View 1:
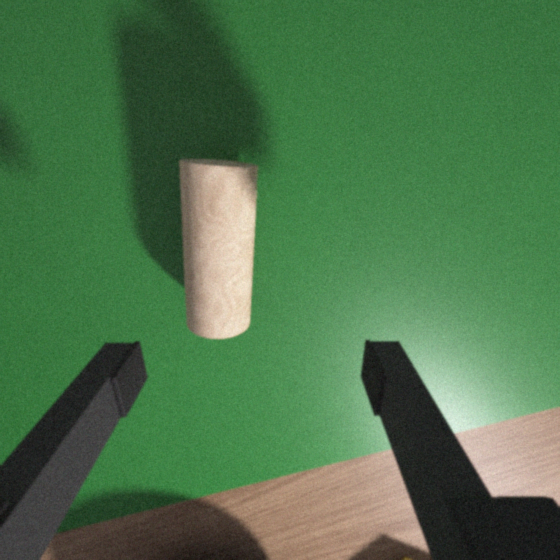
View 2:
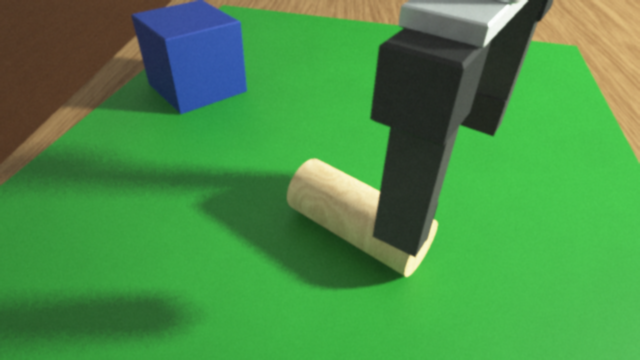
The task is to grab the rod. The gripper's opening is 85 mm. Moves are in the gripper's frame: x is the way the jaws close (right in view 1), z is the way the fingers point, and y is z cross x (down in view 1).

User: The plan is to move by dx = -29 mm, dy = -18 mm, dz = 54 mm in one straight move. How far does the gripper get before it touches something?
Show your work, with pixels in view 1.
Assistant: Path of the gripper's tip: (253, 358) to (203, 265)
Height above the table: 48 mm to -6 mm
After 58 mm, a finger hits the table at (293, 256).
Answer: About 58 mm
